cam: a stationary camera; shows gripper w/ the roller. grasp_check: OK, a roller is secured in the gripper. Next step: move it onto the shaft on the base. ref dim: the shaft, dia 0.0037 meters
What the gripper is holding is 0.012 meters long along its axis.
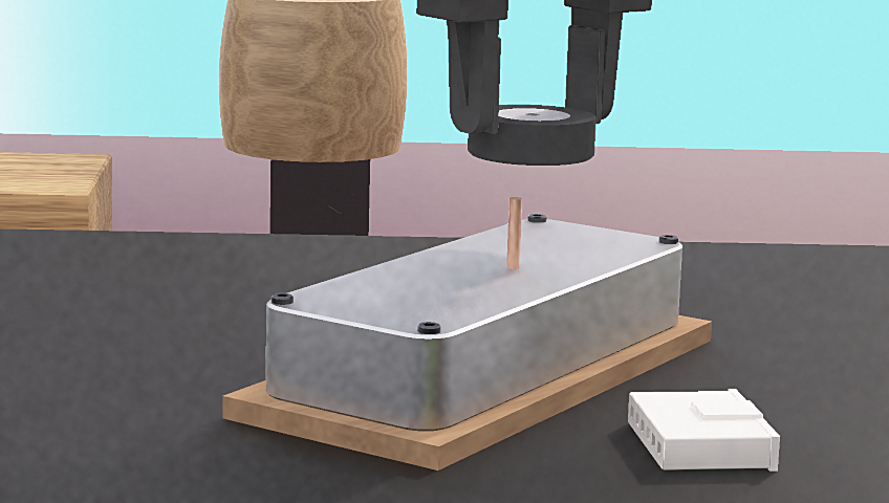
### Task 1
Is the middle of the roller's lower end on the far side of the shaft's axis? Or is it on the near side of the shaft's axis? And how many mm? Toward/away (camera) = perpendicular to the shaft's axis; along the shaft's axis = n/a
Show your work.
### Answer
Bottom at x=530, y=154, shaft at x=515, y=198
Gap along the axis ≈ 6.6 mm
Pushed straight on, it lands at x=529, y=176
Its miss has a component of 22.6 px to the far side
Scale that way ≈ 0.68 px/mm
Offset = 22.6 / 0.68 = 33.2 mm
Answer: 33.2 mm to the far side
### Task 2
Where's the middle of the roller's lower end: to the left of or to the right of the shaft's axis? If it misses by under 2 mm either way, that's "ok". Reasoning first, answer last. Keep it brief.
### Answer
Bottom at x=530, y=154, shaft at x=515, y=198
Gap along the axis ≈ 6.6 mm
Pushed straight on, it lands at x=529, y=176
Its miss has a component of 13.3 px right
Scale that way ≈ 3.49 px/mm
Offset = 13.3 / 3.49 = 3.8 mm
Answer: right
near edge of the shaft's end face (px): x=515, y=199
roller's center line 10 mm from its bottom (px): x=532, y=120
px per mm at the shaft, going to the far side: 0.7
